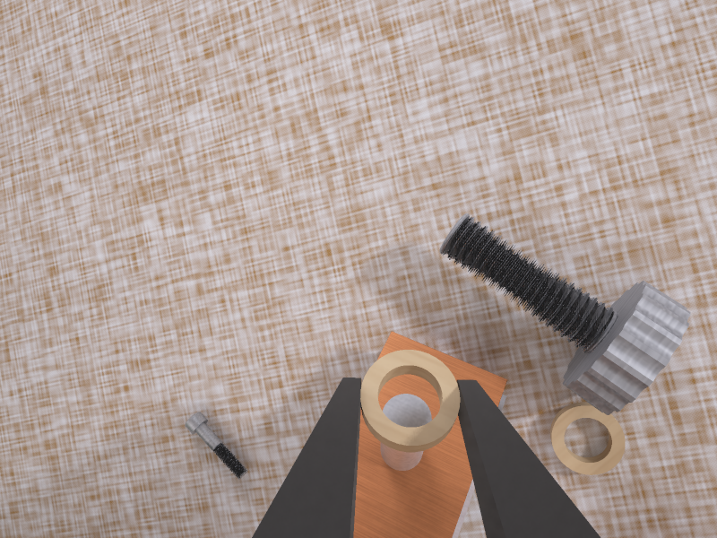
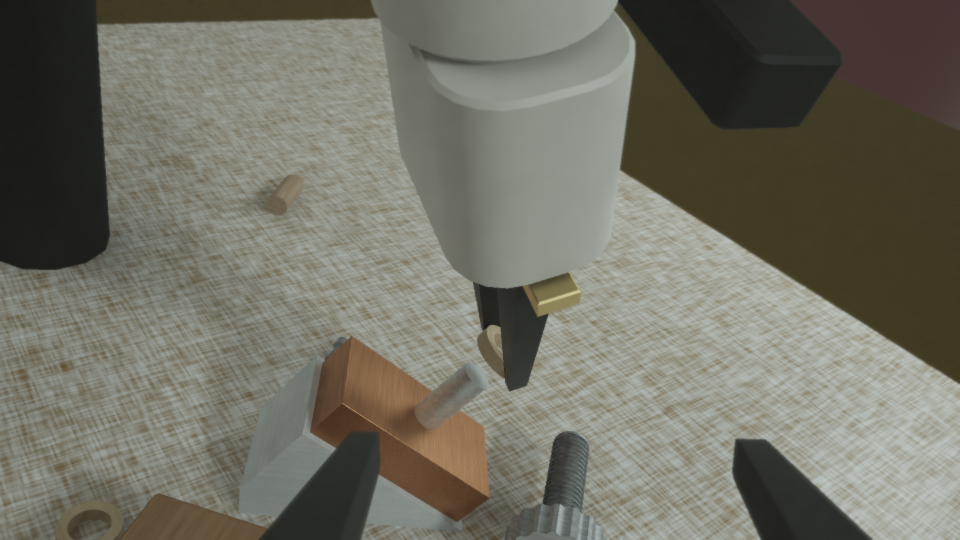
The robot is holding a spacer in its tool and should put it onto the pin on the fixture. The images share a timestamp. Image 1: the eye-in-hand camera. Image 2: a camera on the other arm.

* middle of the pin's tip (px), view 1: (406, 417)
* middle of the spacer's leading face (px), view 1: (408, 403)
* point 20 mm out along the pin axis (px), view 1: (411, 389)
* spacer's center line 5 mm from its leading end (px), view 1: (409, 396)
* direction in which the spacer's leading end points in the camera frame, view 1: [0.02, 0.54, 0.84]
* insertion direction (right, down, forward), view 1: [0.02, 0.54, 0.84]
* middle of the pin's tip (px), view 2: (476, 375)
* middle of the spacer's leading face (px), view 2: (497, 357)
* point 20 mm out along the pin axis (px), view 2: (514, 344)
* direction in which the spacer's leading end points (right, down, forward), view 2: [-0.70, 0.62, 0.36]
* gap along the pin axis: 11.5 mm
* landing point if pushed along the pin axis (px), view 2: (476, 374)
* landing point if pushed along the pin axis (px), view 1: (406, 419)
